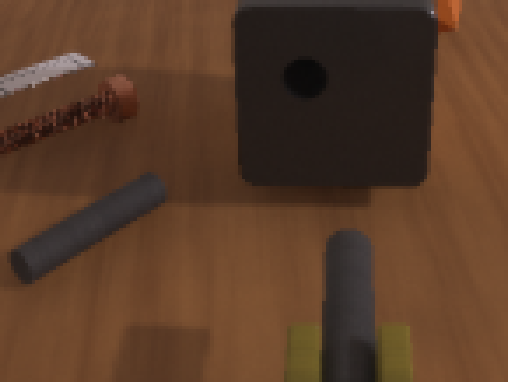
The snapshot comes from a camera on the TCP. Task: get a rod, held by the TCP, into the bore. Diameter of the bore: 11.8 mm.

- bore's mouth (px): (305, 78)
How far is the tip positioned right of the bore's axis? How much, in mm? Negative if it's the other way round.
11.9
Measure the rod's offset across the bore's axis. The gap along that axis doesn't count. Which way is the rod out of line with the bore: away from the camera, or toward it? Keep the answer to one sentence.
It is out of line away from the camera.
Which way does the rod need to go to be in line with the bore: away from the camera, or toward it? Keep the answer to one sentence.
It needs to go toward the camera.
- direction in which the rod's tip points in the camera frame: [0.00, -0.67, 0.75]
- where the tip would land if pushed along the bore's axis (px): (348, 130)
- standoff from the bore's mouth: 56.2 mm
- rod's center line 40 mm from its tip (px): (348, 375)
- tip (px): (348, 248)
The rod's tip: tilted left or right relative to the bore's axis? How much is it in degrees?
0.0°
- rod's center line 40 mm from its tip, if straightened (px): (348, 375)
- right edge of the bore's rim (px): (328, 79)
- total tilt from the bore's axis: 0.0°
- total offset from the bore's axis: 18.5 mm
